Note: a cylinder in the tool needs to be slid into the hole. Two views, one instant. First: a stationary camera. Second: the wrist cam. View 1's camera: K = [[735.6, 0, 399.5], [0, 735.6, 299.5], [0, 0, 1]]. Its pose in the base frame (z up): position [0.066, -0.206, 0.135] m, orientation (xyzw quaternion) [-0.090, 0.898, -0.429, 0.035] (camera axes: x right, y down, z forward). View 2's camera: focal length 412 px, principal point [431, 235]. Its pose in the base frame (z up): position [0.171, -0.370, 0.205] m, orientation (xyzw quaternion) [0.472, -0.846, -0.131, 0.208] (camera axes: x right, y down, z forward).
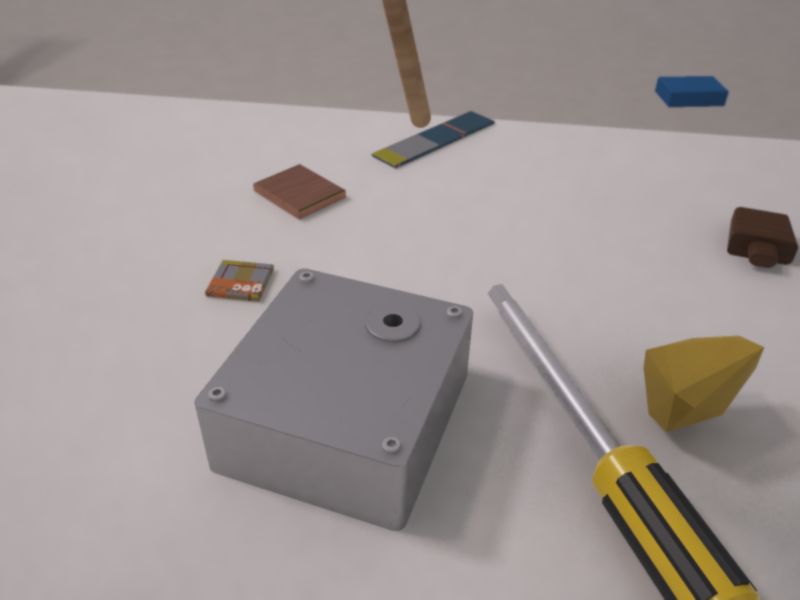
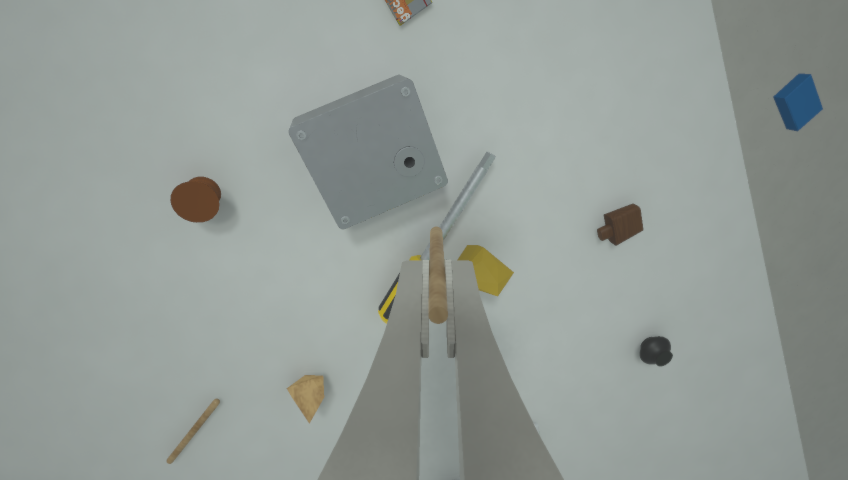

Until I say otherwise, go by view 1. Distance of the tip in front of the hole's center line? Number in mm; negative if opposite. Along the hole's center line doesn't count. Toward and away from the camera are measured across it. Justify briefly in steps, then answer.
View 1: tip at [422, 126], hole at [393, 320]
View 2: tip at [436, 230], hole at [409, 162]
Let g be the gap along the axis, d the offset away from view 1's camera, and s the offset to the right in view 1
s ≈ 6.8 mm
In view 1 it looks 46.9 mm out along the axis: 0.76 g + 0.65 d - 0.01 s = 46.9
In view 2 it looks -6.9 mm across the axis (right is positive): 0.99 d + 0.11 s = -6.9
Solving: g = 68.4 mm, d = -7.7 mm
Answer: 7.7
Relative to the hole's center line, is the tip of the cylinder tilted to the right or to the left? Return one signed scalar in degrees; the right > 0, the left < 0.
13
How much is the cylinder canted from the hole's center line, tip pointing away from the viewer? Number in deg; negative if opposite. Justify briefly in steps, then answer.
If it were straight, the cylinder would be seen about 64° from end-on
It's seen about 58° from end-on
Its rear end leans 64 - 58 = 6° toward the viewer, so its tip points away from the viewer
Answer: 6
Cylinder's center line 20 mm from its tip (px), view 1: [405, 49]
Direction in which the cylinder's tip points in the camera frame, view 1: [0.22, 0.69, 0.70]
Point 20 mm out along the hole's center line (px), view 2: [416, 172]
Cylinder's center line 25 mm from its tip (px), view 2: [436, 253]
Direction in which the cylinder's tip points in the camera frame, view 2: [0.00, -0.33, 0.94]
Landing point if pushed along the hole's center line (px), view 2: [406, 180]
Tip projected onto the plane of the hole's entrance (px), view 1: [415, 337]
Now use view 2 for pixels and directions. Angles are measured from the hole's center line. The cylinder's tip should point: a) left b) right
a
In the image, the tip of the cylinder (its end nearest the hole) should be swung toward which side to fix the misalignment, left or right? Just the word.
left
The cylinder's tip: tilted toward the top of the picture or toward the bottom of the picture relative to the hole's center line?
Down
